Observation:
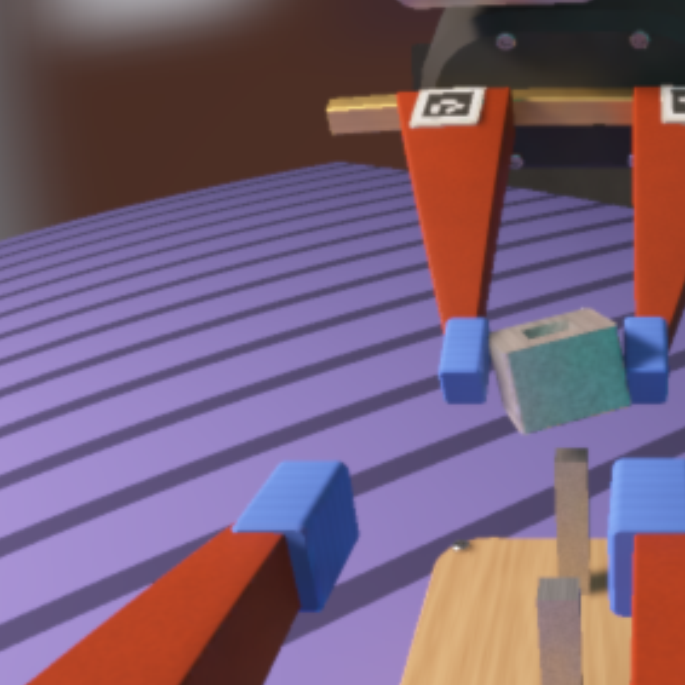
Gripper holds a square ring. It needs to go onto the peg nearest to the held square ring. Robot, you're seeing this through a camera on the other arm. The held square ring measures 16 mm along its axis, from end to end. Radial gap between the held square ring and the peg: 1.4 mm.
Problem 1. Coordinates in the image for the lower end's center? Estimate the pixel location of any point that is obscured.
(565, 406)
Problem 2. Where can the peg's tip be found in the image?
(571, 455)
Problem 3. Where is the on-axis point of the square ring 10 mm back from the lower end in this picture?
(554, 358)
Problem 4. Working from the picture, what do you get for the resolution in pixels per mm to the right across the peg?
4.8
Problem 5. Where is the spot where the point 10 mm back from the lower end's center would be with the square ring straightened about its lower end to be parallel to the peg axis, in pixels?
(564, 358)
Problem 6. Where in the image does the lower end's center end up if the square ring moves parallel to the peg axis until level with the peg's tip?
(566, 472)
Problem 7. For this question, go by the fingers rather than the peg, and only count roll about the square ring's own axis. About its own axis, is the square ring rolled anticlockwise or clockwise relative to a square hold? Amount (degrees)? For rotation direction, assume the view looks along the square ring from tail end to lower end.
16° anticlockwise
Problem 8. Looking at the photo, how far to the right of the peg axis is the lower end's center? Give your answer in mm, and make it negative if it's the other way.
-1.0
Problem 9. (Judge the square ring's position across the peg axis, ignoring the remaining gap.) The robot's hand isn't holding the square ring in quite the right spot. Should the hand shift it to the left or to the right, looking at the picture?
It should shift it to the right.
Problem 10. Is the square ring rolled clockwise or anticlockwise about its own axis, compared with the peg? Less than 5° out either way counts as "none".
Anticlockwise
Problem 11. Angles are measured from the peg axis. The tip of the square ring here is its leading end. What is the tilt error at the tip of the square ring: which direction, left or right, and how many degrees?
Right, 10°
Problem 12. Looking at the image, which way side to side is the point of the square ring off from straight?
Right
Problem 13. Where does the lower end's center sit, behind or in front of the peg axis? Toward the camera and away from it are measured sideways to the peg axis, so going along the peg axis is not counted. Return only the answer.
In front
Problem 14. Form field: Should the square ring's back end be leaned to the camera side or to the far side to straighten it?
The back end should be leaned 6° to the camera side.
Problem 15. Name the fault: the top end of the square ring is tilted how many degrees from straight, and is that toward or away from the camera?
6 degrees away from the camera
